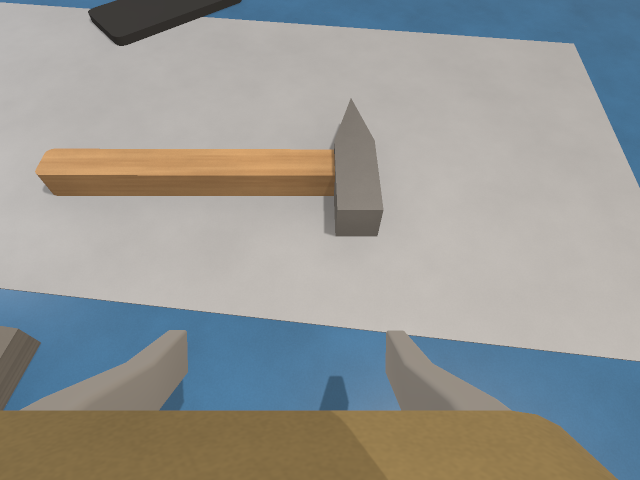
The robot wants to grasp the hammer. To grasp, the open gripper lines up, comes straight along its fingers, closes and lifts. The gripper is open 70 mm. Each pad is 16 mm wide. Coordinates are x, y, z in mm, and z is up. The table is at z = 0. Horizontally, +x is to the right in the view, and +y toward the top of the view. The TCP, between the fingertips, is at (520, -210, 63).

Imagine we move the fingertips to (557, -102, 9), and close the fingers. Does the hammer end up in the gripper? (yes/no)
yes
